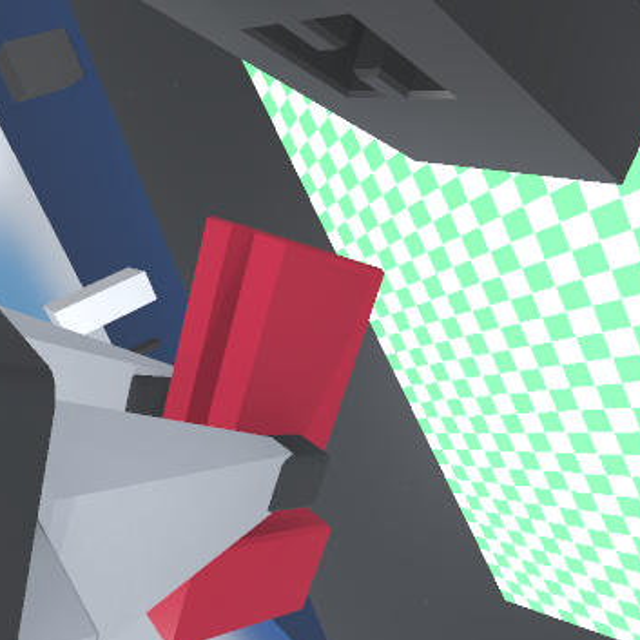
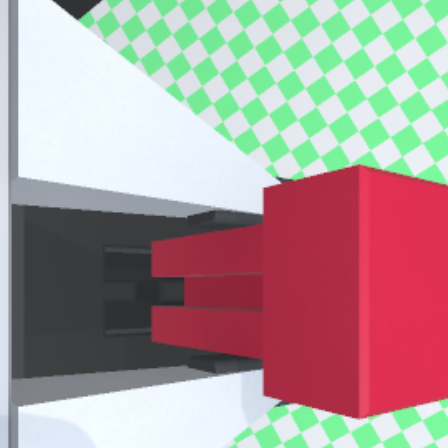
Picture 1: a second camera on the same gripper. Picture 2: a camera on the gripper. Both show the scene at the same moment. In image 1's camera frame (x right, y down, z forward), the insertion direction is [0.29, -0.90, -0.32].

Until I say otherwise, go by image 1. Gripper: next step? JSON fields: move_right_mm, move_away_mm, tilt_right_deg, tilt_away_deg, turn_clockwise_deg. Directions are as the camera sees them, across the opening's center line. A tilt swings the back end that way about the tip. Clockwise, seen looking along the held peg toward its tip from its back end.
{"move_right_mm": 0.1, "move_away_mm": -0.3, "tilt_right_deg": 0, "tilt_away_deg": 0, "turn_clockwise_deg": 0}
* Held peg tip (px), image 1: (297, 241)
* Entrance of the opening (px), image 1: (348, 64)
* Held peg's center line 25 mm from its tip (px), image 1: (262, 363)
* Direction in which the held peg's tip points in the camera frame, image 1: [0.28, -0.90, -0.33]
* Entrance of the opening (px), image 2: (149, 290)
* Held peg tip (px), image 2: (195, 291)
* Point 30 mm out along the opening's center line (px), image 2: (194, 290)
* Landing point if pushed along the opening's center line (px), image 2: (149, 291)
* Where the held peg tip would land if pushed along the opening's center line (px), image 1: (348, 64)
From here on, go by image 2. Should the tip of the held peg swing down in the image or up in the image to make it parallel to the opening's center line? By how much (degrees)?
0°
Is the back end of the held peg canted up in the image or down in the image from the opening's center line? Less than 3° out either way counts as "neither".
neither
